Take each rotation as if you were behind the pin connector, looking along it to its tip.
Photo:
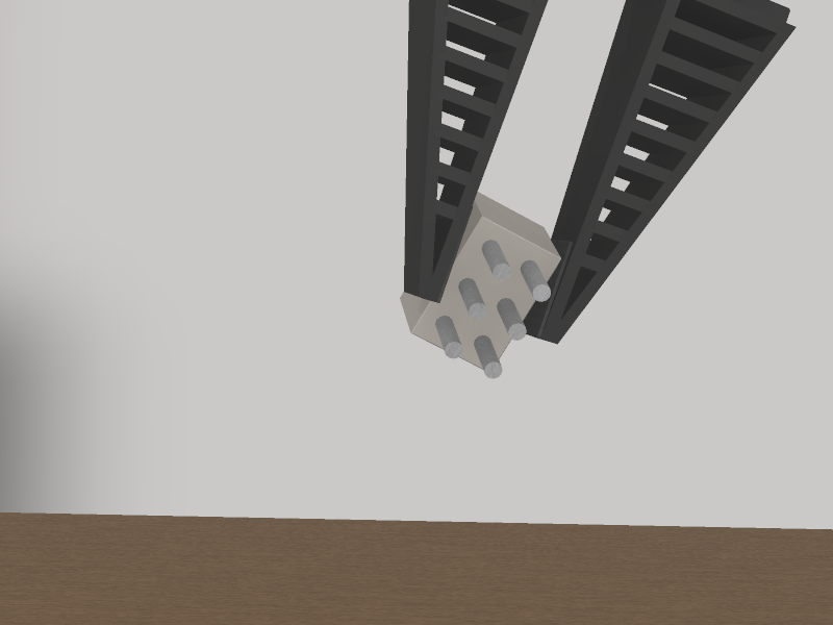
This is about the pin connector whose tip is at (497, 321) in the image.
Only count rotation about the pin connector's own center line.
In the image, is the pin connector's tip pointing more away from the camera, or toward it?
Toward
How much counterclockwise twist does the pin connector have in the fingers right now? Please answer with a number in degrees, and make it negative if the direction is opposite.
8
